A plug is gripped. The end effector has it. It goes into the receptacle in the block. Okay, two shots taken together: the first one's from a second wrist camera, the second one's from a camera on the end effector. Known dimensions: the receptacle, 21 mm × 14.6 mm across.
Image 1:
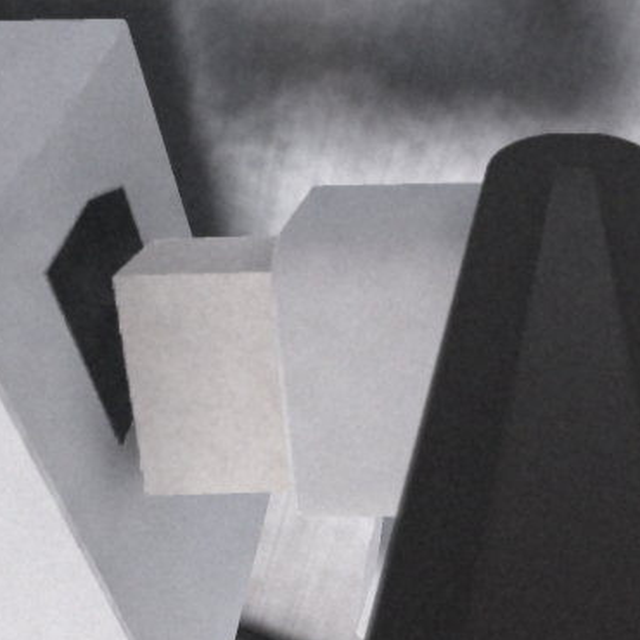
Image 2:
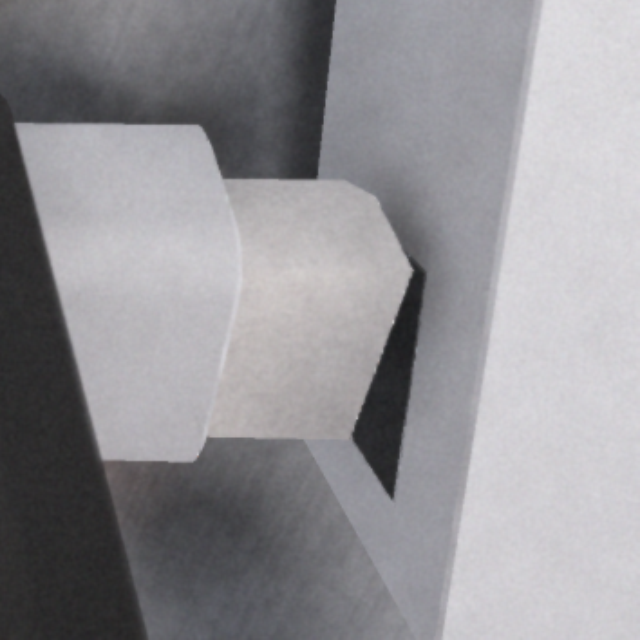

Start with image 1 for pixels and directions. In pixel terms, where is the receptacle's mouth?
[117, 303]

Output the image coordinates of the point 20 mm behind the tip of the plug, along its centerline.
[380, 344]

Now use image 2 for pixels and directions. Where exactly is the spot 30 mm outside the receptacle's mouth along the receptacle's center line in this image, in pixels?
[35, 341]

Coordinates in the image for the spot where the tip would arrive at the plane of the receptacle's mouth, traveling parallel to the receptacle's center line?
[384, 297]

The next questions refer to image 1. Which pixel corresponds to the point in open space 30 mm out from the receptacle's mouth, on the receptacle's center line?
[457, 294]

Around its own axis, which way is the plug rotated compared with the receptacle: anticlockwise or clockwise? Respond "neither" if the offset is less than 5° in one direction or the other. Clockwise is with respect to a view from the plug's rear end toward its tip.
Clockwise

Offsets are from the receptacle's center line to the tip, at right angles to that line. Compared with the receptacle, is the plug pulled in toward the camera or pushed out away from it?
Pushed out

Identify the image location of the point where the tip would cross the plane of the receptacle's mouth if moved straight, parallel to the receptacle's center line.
[130, 351]

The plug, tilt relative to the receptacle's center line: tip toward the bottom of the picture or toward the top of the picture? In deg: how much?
0°

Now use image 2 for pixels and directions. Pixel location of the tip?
[353, 296]

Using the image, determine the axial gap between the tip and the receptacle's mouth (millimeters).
2.6 mm

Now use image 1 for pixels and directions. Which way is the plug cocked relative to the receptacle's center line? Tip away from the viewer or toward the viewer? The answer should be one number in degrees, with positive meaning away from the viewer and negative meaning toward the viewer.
0

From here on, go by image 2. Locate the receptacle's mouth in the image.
[373, 347]

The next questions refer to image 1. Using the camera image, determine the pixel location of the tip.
[159, 350]

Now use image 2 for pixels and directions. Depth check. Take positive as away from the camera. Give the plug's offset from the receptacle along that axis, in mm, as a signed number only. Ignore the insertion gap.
-3.1

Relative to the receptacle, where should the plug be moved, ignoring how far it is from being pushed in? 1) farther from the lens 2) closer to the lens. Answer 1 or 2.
1
